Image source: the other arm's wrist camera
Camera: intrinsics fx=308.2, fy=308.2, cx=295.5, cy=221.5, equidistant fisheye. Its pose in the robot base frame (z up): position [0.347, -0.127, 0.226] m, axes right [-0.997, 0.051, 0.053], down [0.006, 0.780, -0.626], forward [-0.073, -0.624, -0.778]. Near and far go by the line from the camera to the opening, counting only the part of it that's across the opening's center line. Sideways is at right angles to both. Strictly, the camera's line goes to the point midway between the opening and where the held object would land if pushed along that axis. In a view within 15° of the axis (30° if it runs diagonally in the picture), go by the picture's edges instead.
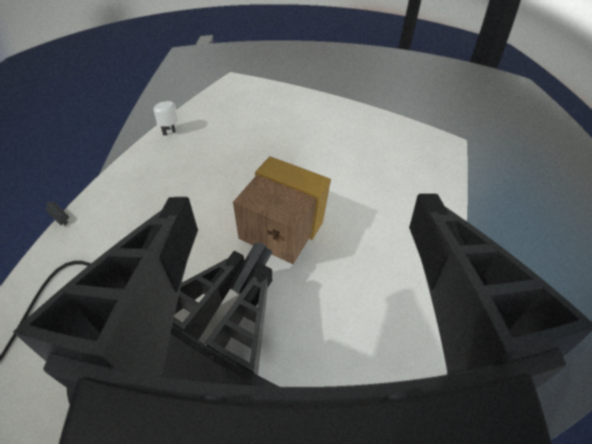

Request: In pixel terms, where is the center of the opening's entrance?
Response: (275, 236)
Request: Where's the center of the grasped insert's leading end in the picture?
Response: (263, 247)
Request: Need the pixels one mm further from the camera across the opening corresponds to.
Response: 0.7
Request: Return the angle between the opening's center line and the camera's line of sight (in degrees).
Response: 59
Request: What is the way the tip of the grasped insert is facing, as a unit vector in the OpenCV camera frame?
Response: [0.45, -0.80, 0.41]
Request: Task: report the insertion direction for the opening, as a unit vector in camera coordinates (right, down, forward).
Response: [0.45, -0.68, 0.58]
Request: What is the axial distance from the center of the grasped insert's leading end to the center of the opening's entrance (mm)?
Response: 13.7
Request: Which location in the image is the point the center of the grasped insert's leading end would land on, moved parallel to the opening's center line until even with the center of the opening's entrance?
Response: (272, 234)
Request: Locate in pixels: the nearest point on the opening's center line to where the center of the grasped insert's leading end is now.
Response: (266, 249)
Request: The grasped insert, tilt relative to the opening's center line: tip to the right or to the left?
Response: left
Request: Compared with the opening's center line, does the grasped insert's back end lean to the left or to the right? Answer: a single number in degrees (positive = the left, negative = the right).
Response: -4
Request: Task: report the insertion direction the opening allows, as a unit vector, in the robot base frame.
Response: [-0.50, -0.87, 0.00]
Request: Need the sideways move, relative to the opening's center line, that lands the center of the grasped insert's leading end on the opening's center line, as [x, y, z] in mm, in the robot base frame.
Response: [-2.1, 1.2, -0.2]
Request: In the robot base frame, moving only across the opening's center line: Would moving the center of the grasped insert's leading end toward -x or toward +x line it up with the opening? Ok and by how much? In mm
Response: 2.1 mm -x
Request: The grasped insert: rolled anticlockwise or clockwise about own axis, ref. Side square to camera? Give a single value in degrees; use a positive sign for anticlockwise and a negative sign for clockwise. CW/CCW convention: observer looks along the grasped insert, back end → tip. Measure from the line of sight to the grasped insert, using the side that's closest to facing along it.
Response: 19
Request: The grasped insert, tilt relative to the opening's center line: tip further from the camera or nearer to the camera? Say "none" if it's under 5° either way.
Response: nearer
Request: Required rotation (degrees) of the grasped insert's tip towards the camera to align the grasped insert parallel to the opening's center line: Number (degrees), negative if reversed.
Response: -11
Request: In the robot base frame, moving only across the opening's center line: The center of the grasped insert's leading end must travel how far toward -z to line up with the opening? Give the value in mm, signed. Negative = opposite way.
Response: 0.2
